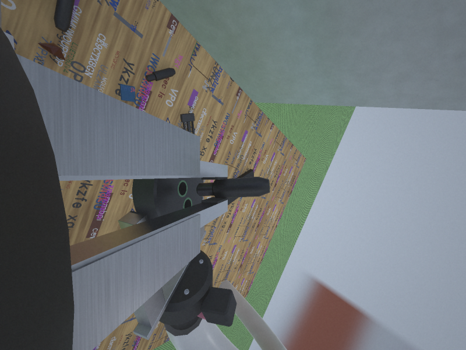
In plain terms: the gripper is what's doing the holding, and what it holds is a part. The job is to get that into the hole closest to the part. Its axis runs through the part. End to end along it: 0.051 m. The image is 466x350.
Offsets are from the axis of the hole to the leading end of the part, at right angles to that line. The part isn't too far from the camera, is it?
Yes, it is.

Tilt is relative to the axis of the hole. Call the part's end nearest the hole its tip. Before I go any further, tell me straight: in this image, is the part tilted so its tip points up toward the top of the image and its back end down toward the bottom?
No
